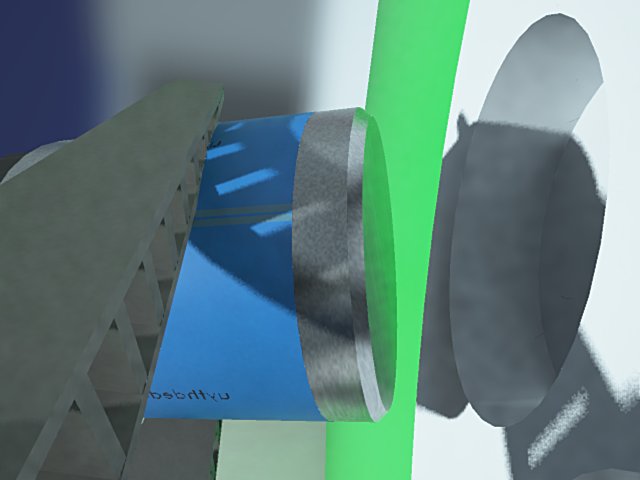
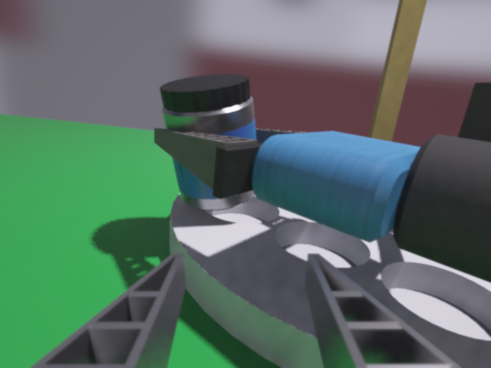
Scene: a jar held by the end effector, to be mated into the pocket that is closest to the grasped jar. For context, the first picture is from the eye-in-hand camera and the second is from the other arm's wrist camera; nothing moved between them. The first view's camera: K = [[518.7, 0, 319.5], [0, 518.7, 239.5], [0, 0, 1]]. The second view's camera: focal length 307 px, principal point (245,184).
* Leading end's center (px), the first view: (383,261)
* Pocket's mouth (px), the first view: (501,223)
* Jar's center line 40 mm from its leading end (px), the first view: (197,270)
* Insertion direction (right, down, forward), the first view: [0.99, 0.12, -0.01]
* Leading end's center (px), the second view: (220,190)
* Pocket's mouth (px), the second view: (241,206)
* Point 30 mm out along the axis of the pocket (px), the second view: (245,171)
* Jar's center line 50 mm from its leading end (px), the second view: (211,127)
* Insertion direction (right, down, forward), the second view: [-0.11, 0.95, 0.29]
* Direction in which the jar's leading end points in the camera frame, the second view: [0.09, 0.88, 0.47]
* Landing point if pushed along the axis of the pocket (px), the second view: (218,209)
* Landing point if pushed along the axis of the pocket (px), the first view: (464,271)

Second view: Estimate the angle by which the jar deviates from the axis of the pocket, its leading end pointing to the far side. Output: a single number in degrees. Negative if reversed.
11

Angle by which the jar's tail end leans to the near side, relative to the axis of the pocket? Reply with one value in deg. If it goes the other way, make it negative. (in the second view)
11

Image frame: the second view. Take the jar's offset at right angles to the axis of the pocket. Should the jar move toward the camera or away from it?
away

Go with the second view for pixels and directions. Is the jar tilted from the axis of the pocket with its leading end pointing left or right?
Right

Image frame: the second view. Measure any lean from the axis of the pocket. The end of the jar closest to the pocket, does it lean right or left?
It leans right.
